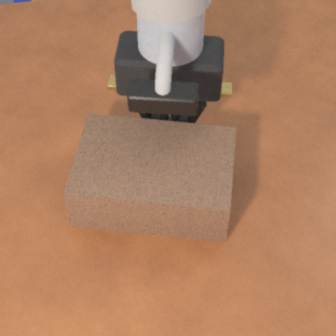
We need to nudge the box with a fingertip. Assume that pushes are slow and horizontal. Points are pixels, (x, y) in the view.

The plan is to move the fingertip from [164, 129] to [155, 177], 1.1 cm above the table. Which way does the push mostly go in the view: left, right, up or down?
down

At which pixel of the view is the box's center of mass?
[154, 175]

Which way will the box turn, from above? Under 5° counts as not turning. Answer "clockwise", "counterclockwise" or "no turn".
no turn
